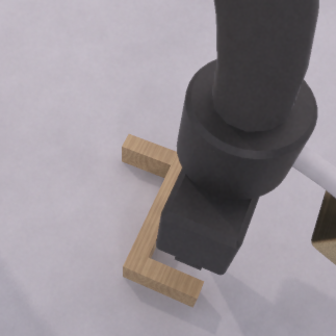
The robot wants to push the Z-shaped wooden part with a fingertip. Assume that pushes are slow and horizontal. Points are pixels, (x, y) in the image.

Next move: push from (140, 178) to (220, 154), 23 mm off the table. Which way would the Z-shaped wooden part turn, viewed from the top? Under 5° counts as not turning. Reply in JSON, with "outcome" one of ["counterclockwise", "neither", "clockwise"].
{"outcome": "clockwise"}
